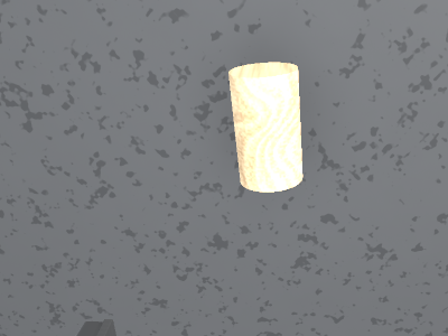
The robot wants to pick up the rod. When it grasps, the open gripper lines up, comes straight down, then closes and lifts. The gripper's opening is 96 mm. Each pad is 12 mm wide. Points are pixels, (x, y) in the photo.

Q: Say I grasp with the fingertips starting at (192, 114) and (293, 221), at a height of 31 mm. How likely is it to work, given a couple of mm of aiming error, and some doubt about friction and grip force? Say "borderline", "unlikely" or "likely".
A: unlikely
